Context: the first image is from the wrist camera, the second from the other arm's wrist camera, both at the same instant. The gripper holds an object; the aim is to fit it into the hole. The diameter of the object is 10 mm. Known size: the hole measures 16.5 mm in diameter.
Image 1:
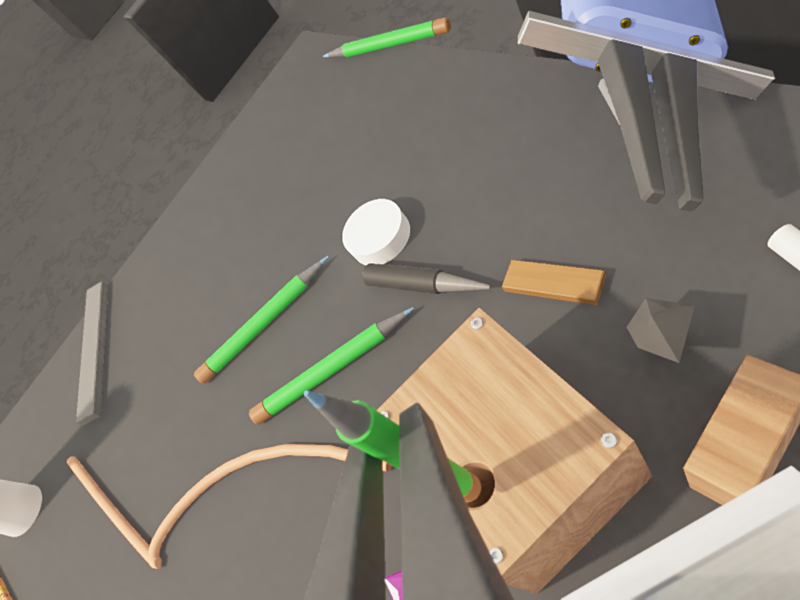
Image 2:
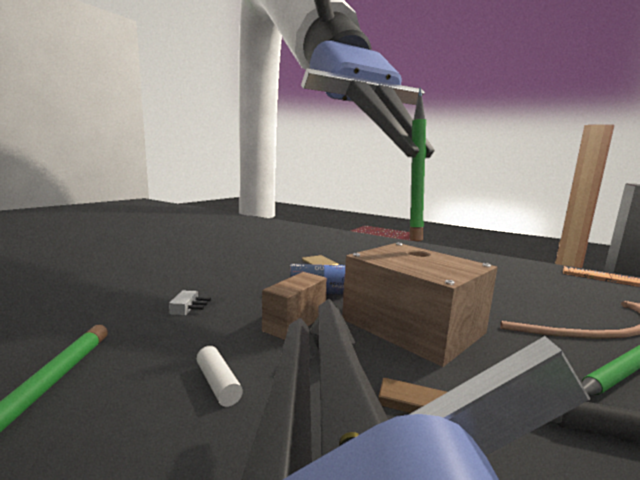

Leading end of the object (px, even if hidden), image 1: (467,487)
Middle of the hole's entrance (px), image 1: (472,484)
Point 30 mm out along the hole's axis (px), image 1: (440,463)
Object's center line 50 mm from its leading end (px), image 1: (415,457)
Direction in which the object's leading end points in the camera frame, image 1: [0.39, 0.43, 0.82]
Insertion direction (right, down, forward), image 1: [0.45, 0.46, 0.77]
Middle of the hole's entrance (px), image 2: (418,253)
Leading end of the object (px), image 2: (416,240)
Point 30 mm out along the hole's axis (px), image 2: (422,214)
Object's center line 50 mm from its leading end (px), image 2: (417,174)
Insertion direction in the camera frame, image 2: [-0.04, 0.97, 0.23]
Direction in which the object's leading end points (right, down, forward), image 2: [0.03, 0.98, 0.19]
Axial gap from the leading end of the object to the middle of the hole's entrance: 9.5 mm
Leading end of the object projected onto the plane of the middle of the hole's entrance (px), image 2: (414,252)
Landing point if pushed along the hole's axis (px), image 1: (477,493)

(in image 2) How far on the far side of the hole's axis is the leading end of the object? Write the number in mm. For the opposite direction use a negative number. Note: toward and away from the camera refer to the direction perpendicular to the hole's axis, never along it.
2.7

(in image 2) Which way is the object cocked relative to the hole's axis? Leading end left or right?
Right

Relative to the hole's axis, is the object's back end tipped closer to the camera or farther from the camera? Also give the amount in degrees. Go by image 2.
Farther, 1°

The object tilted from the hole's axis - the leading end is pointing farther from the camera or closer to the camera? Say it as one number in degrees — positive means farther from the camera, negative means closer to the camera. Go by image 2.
-1
